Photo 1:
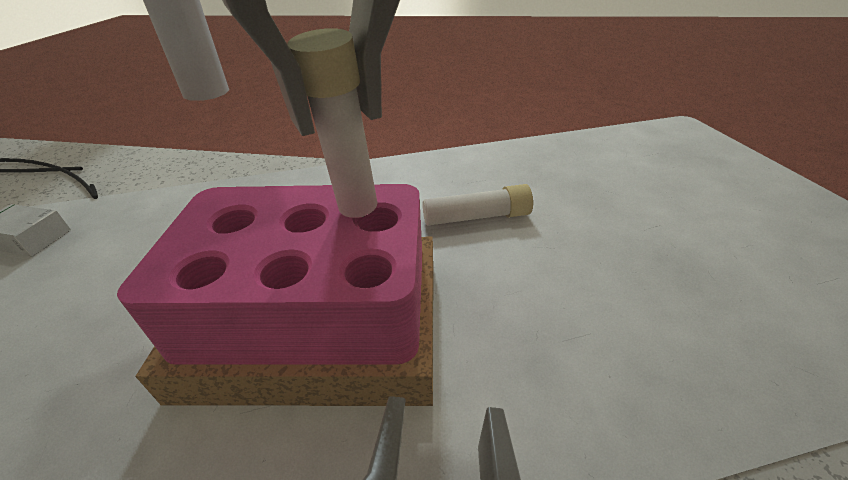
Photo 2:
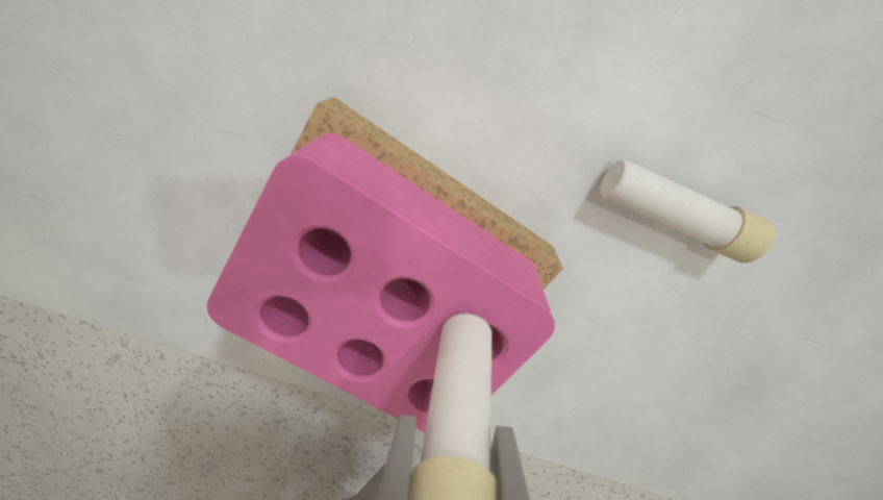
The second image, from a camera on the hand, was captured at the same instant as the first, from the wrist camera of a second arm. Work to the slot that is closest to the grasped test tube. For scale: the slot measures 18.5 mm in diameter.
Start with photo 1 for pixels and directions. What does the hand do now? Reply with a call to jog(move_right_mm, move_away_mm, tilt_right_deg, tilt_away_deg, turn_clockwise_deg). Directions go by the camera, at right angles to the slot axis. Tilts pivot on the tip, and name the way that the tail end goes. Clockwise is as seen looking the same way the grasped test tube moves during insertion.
jog(7.8, -6.2, 3, 5, 0)
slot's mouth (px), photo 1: [377, 216]
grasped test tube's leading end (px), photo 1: [358, 206]
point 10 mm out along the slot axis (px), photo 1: [374, 197]
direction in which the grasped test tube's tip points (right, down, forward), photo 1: [0.06, 0.71, 0.71]
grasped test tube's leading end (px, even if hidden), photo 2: [466, 331]
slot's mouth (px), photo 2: [479, 347]
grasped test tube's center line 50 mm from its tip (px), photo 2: [455, 458]
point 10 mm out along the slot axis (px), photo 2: [480, 365]
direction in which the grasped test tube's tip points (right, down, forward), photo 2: [0.13, -0.49, 0.86]
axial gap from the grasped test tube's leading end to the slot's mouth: 2.5 mm
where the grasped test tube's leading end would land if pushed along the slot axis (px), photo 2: [466, 327]
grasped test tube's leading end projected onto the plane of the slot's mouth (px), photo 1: [359, 210]

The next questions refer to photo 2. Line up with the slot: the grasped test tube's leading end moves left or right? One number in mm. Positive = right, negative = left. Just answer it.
4.2

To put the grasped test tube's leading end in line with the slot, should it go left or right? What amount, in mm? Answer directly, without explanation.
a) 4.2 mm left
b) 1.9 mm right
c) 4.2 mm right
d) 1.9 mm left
c
